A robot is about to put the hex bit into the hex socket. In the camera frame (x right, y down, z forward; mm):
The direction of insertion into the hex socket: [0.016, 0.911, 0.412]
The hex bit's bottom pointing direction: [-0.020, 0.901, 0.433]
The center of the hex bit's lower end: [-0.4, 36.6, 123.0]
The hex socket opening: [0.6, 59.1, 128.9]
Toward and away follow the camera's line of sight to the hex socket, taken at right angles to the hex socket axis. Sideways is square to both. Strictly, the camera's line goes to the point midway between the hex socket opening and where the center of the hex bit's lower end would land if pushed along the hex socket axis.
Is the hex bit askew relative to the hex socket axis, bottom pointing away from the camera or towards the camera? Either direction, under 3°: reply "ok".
ok
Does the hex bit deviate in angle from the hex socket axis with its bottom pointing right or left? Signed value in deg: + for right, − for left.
-2
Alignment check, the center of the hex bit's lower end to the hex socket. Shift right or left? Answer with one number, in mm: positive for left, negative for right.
-0.6
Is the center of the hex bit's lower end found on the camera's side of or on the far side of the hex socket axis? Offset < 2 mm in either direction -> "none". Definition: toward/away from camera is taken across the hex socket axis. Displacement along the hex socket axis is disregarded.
Far side
